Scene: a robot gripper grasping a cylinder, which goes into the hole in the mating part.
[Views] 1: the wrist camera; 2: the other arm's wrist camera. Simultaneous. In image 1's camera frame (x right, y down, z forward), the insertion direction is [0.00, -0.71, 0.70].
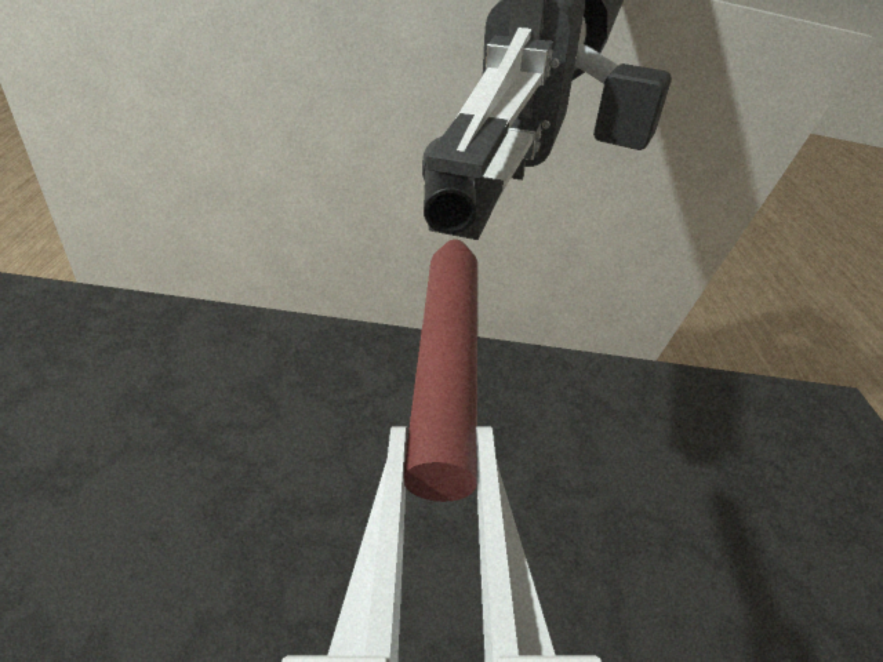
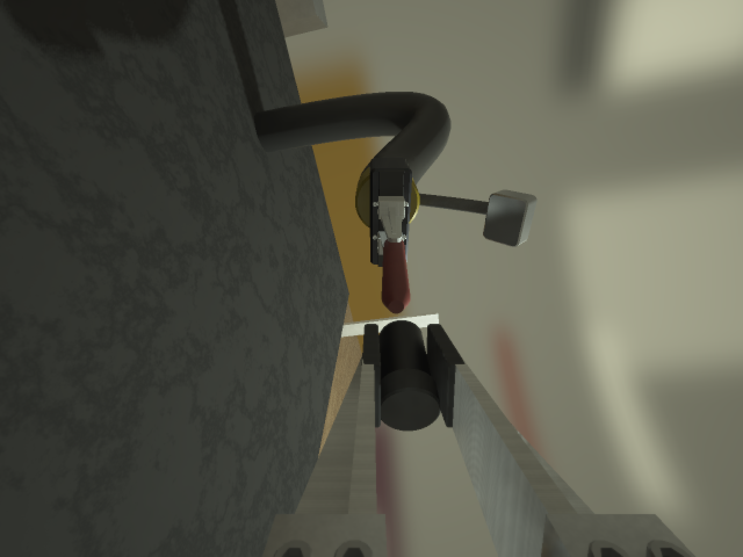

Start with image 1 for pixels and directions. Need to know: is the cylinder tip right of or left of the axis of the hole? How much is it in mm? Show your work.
Tip at (455,249), hole at (450,212)
Gap along the axis ≈ 24.0 mm
Pushed straight in, it lands at (454,214)
Its miss has a component of 4.0 px right
Scale that way ≈ 2.47 px/mm
Offset = 4.0 / 2.47 = 1.6 mm
Answer: right, 1.6 mm
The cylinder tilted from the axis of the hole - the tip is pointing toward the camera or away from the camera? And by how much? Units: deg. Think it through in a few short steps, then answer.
Tip at (455,249)
50 mm back along its center line: (449,342)
If it were straight, that would be at (458,347)
The difference has a component of 5.5 px toward the camera
At about 2.26 px/mm, that's 5.5 / 2.26 = 2.4 mm
Its rear end leans asin(2.4 / 50) = 3° that way, so its tip points away from the camera
Answer: away, 3°
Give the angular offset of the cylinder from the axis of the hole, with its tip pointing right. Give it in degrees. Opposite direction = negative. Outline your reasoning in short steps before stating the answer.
Tip at (455,249)
50 mm back along its center line: (449,342)
If it were straight, that would be at (458,347)
The difference has a component of 9.2 px left
At about 3.31 px/mm, that's 9.2 / 3.31 = 2.8 mm
Its rear end leans asin(2.8 / 50) = 3° that way, so its tip points right
Answer: 3
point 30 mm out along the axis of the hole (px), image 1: (451,257)
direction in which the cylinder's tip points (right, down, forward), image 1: [0.06, -0.68, 0.73]
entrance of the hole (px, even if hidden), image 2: (400,337)
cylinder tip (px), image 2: (396,307)
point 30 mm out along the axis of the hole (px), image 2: (396,303)
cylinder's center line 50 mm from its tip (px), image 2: (394,269)
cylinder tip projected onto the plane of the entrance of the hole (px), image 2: (399,334)
